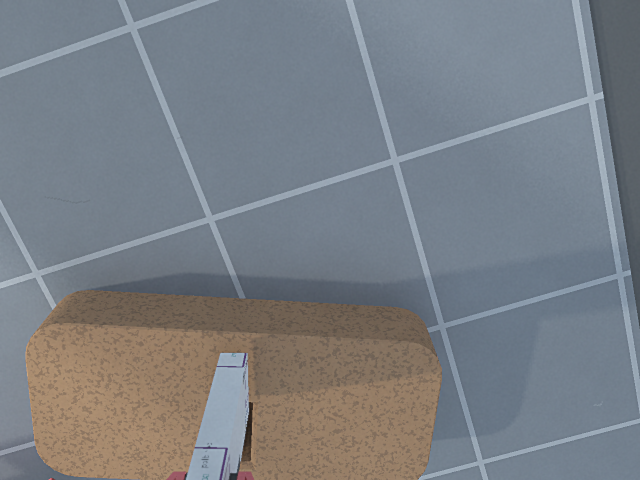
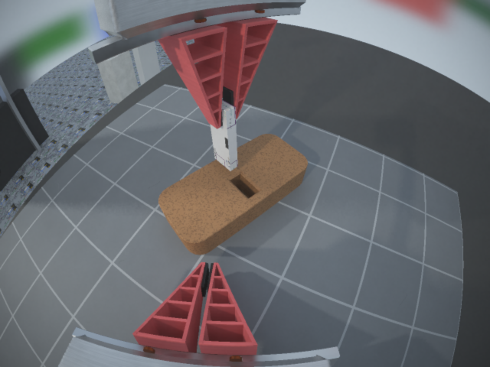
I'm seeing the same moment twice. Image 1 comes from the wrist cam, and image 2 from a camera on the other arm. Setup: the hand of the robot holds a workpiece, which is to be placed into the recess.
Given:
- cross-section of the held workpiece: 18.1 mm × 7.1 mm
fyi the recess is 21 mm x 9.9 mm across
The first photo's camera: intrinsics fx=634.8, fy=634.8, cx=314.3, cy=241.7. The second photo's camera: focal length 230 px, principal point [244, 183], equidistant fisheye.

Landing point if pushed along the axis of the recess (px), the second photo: [226, 167]
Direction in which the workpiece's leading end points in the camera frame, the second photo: [0.01, 0.62, 0.78]
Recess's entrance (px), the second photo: [244, 184]
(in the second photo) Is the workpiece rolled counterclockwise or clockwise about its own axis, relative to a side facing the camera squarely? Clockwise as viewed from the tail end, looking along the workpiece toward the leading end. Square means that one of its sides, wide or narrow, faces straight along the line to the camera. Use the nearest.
Counterclockwise
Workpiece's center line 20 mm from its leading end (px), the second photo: [224, 142]
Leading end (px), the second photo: [226, 162]
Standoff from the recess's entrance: 5.2 mm
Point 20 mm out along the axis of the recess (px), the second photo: [244, 165]
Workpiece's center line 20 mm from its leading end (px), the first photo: [225, 428]
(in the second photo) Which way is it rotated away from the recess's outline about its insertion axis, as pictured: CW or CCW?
CCW
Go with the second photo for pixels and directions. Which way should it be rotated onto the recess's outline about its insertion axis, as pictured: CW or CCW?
CW
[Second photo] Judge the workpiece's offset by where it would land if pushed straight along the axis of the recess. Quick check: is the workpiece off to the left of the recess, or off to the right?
It's off to the left.
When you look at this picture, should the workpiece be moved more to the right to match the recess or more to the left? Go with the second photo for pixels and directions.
right
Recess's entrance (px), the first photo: [234, 435]
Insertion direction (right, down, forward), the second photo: [-0.01, 0.62, 0.78]
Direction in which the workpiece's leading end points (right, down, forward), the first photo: [0.00, -0.35, 0.94]
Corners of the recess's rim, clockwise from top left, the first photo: [217, 403], [252, 405], [250, 465], [216, 463]
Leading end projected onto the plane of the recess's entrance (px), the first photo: [237, 371]
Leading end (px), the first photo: [235, 382]
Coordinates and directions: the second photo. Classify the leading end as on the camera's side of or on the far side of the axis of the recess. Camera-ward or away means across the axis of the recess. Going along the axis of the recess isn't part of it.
Far side
